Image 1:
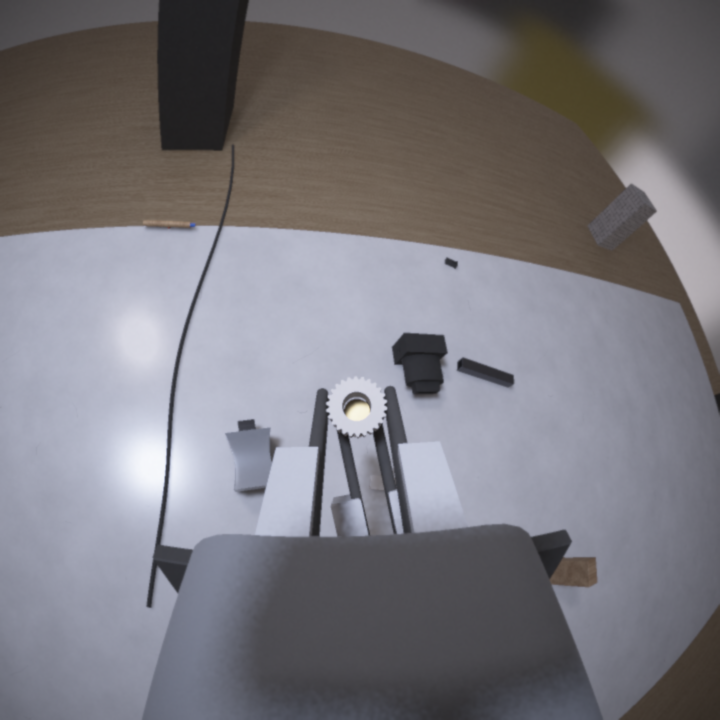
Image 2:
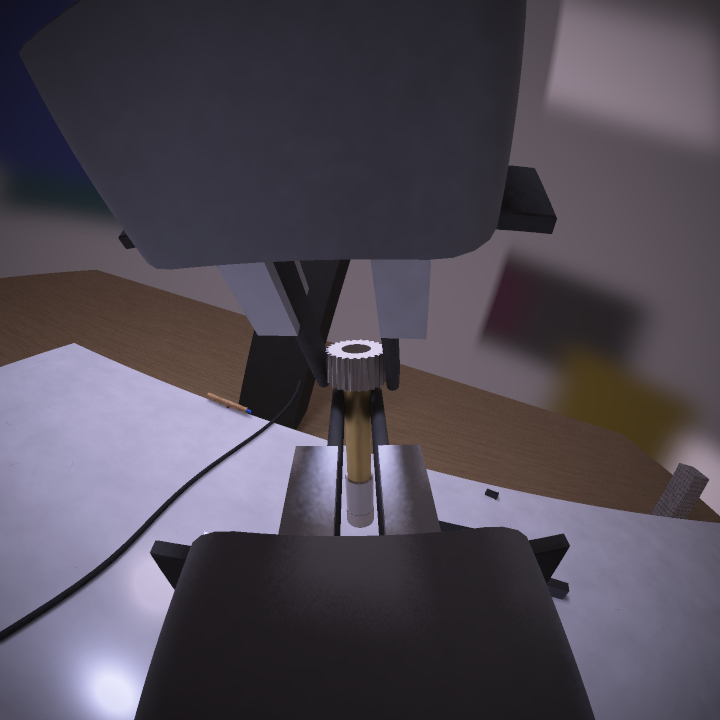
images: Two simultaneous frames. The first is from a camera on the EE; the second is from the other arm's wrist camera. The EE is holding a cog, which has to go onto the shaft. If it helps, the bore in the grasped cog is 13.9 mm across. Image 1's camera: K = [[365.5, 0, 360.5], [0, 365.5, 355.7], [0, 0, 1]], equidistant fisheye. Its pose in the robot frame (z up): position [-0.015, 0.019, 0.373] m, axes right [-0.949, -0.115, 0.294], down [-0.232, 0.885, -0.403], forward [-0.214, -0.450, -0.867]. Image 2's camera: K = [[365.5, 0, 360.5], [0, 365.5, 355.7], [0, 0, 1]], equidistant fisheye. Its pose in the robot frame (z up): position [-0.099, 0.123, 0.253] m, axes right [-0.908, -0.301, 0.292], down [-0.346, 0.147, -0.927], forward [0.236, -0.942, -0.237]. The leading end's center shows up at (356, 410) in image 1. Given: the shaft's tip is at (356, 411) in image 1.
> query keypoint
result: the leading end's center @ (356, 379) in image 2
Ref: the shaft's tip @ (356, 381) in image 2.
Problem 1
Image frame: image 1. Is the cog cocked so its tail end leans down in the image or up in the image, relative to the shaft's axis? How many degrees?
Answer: 0 degrees
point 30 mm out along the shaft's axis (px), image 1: (356, 401)
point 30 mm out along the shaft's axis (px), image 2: (355, 321)
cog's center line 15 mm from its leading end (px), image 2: (356, 349)
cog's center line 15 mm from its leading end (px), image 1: (356, 406)
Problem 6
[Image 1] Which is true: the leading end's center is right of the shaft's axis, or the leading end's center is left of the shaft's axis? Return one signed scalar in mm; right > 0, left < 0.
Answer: 0.1
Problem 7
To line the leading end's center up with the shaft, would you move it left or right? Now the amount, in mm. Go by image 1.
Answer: left, 0.1 mm
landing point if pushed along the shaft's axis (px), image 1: (356, 410)
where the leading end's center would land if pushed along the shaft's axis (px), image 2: (357, 381)
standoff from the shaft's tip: 1.2 mm
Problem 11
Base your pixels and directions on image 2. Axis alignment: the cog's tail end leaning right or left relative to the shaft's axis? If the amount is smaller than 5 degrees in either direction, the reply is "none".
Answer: none
